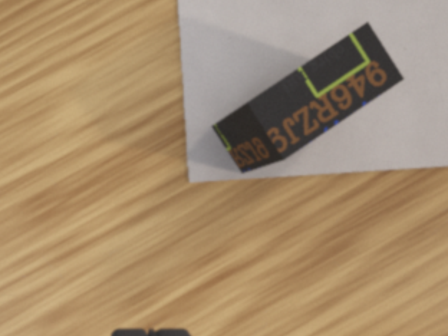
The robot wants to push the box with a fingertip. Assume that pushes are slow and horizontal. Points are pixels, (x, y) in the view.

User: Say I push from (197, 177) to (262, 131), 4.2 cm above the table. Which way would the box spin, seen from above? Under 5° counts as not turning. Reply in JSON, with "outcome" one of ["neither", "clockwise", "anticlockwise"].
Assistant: {"outcome": "neither"}
